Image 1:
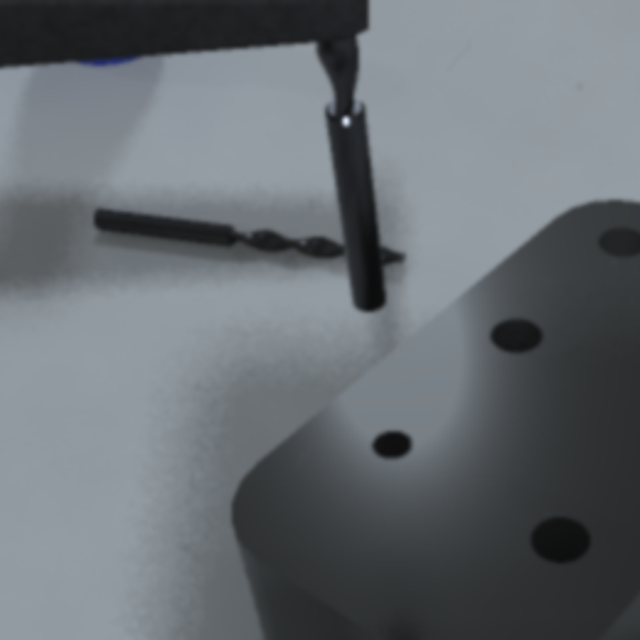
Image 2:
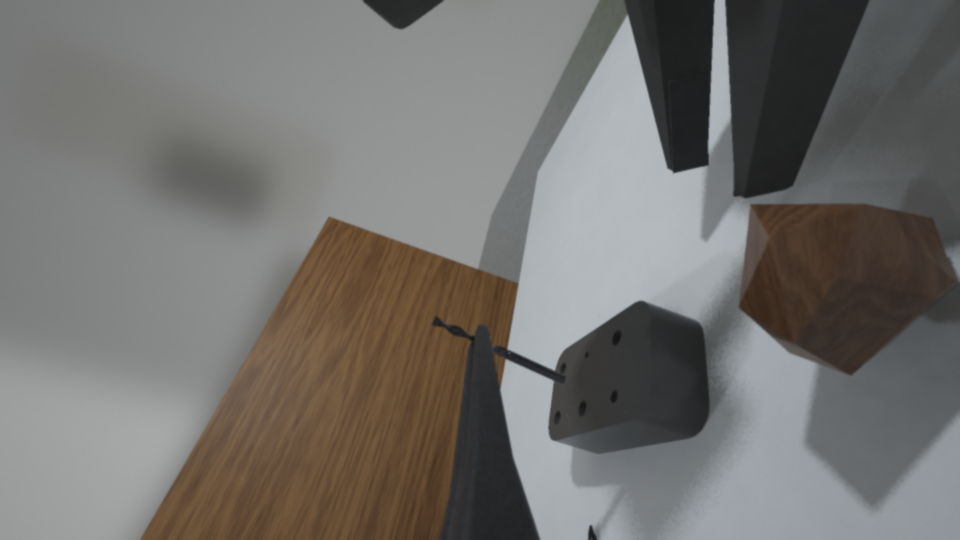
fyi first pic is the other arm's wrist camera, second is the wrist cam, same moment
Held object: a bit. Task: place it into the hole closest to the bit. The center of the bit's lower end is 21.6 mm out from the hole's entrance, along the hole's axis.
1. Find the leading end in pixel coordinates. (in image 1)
(369, 302)
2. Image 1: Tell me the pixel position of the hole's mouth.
(392, 444)
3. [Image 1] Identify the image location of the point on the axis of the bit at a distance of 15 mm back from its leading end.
(355, 188)
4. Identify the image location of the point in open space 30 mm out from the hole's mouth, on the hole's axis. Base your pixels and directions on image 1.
(368, 232)
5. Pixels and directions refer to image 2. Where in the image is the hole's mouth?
(614, 396)
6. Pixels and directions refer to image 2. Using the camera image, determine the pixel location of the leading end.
(563, 379)
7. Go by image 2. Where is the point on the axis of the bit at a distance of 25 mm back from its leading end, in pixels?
(504, 353)
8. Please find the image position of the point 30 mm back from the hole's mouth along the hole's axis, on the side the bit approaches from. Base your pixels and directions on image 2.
(542, 373)
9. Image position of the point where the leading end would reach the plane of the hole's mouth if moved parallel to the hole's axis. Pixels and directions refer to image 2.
(615, 396)
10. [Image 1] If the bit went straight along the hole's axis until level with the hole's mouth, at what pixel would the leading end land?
(386, 447)
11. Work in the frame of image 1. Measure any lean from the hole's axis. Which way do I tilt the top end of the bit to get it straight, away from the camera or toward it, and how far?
Away from the camera, 6.8 degrees
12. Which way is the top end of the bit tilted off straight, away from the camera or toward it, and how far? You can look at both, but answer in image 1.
Toward the camera, 6.8 degrees
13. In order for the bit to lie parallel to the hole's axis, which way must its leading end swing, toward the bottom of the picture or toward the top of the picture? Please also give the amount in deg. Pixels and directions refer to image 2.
6.0° up
